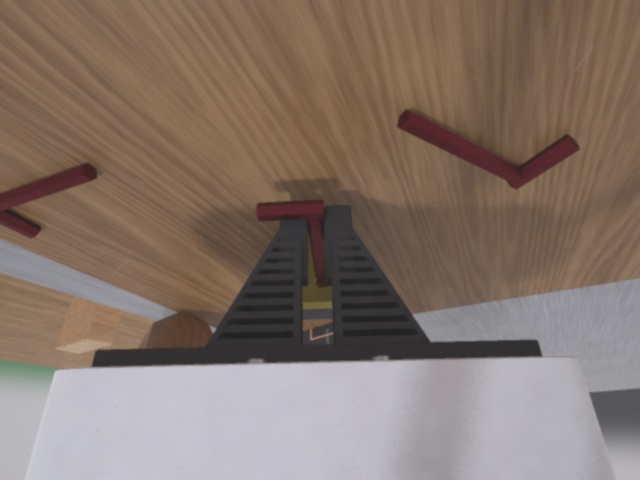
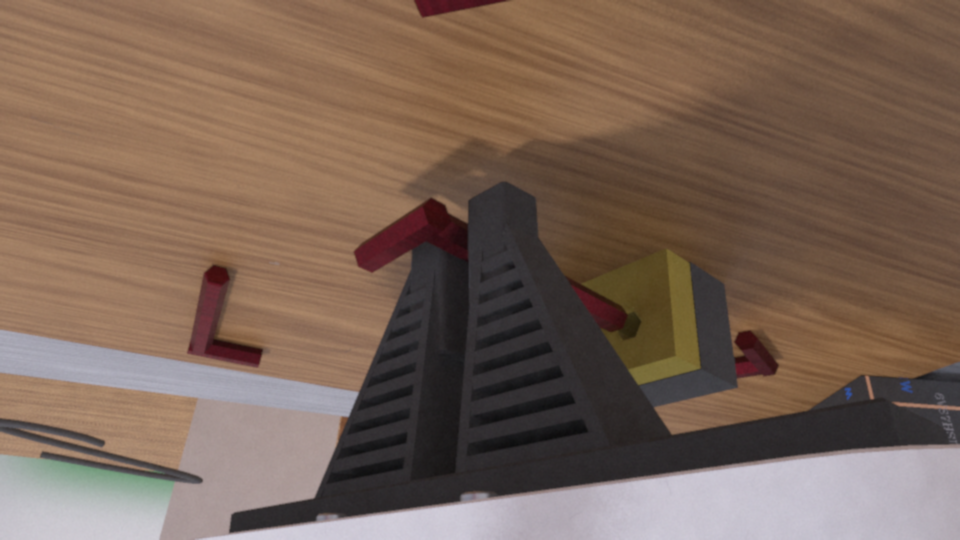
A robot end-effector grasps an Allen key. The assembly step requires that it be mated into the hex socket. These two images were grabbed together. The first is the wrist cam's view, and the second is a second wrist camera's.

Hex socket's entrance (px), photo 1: (322, 280)
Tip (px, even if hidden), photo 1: (322, 277)
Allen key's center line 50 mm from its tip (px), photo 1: (315, 218)
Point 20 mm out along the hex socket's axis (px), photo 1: (320, 261)
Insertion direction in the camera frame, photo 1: [0.06, 0.52, 0.85]
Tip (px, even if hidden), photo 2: (617, 319)
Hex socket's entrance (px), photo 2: (626, 324)
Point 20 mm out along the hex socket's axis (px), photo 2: (569, 295)
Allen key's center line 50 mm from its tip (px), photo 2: (449, 233)
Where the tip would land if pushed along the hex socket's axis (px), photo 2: (627, 324)
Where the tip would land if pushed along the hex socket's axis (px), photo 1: (322, 280)
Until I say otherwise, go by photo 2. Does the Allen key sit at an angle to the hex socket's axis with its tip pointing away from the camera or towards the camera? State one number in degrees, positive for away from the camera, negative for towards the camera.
0
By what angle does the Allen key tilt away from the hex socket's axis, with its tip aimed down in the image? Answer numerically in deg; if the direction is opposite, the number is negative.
0
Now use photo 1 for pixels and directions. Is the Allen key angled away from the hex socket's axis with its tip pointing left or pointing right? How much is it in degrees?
0°
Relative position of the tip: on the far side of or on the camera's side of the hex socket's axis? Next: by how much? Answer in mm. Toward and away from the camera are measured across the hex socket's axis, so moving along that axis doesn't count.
0.0 mm
